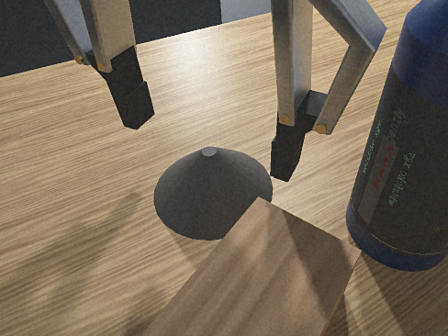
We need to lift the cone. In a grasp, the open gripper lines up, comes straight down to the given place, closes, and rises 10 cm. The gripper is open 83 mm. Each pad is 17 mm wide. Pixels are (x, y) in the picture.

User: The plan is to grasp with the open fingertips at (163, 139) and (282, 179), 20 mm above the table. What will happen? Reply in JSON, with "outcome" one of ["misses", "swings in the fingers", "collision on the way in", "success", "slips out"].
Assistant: {"outcome": "slips out"}
